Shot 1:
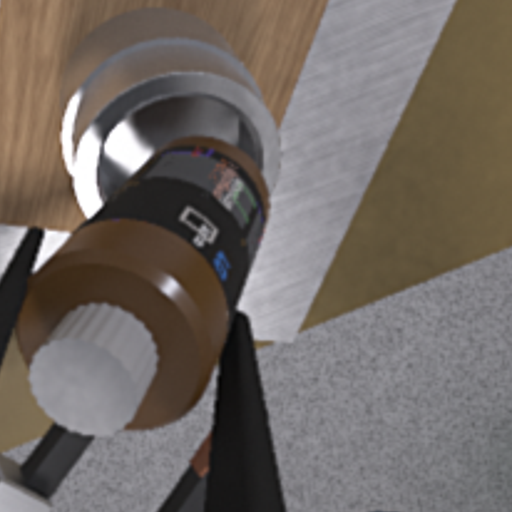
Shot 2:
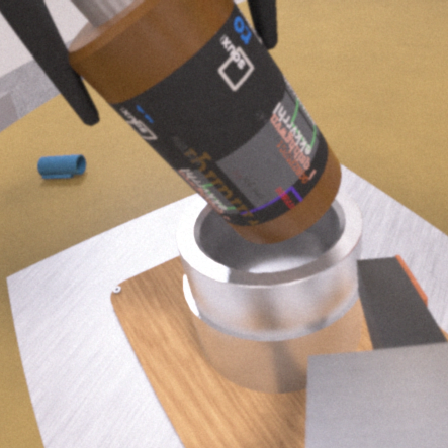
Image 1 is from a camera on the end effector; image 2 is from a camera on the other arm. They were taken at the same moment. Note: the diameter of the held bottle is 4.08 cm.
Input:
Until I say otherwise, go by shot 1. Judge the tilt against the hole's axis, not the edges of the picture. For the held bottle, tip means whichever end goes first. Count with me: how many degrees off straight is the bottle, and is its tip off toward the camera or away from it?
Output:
20 degrees, away from the camera.
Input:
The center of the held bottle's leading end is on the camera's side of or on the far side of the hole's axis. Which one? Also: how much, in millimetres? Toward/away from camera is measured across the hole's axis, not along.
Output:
6.2 mm to the far side
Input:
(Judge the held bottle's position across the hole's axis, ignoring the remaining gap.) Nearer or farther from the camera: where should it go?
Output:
nearer
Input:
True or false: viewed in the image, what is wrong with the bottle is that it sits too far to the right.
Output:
True
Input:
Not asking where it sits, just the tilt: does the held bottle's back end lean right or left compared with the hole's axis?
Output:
Left
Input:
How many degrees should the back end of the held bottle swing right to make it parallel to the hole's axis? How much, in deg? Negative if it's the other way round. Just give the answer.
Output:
+20
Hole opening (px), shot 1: (180,171)
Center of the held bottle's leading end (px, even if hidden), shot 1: (203,199)
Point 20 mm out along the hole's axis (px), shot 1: (194,207)
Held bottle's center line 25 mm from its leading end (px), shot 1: (182,232)
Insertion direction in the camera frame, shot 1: [-0.19, -0.53, 0.83]
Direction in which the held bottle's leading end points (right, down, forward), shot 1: [0.26, -0.35, 0.90]
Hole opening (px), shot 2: (268,220)
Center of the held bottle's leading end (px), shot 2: (287,195)
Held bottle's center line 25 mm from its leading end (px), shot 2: (247,145)
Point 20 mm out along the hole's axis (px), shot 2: (263,169)
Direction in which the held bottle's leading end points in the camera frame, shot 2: [0.44, 0.48, 0.75]
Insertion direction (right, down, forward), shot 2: [0.03, 0.73, 0.68]
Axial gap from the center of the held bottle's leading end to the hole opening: 9.3 mm
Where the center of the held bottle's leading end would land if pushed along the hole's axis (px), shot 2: (289,217)
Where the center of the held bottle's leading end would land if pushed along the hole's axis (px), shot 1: (196,183)
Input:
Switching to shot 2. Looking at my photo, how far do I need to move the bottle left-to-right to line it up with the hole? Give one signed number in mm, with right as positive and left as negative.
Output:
-7.1 mm
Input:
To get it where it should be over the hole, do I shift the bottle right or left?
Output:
left
